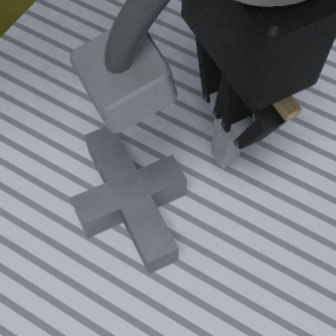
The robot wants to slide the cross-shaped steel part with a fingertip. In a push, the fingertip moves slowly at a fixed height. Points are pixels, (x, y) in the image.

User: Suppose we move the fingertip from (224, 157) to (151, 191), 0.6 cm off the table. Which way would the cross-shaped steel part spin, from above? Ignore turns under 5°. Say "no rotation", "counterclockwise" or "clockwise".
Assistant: no rotation
